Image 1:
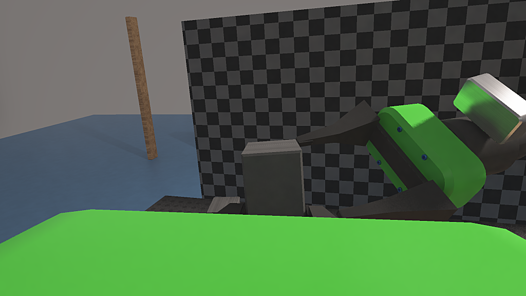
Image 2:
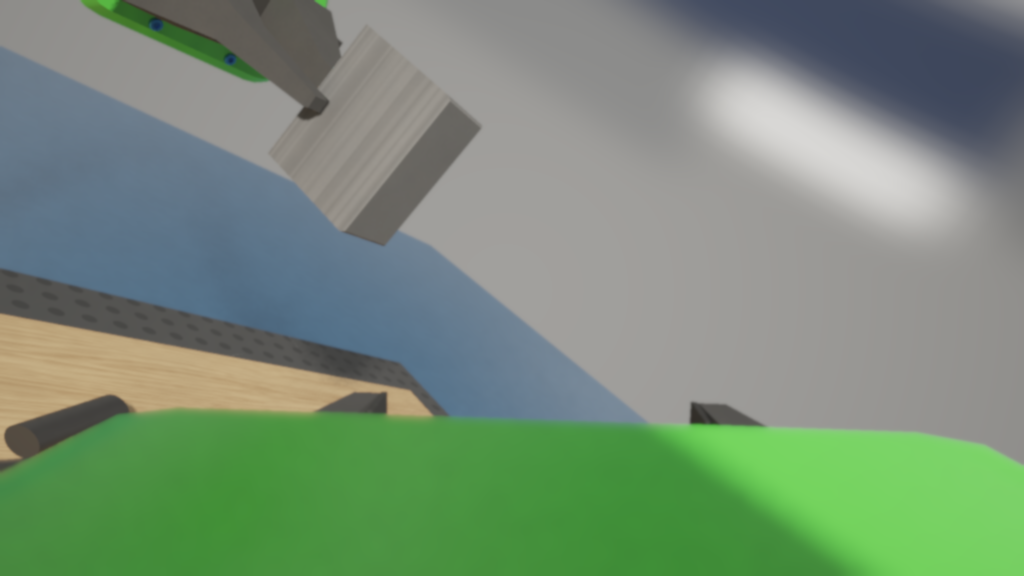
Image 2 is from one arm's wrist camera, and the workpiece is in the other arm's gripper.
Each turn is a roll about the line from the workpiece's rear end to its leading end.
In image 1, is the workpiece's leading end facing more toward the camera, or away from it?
Away

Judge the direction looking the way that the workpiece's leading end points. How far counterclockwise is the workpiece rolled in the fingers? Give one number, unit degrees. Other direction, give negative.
5

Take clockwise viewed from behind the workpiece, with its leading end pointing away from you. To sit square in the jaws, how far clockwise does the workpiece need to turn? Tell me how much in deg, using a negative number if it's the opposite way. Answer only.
5

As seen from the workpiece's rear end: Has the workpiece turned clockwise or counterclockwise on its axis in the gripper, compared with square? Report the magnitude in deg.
5° counterclockwise
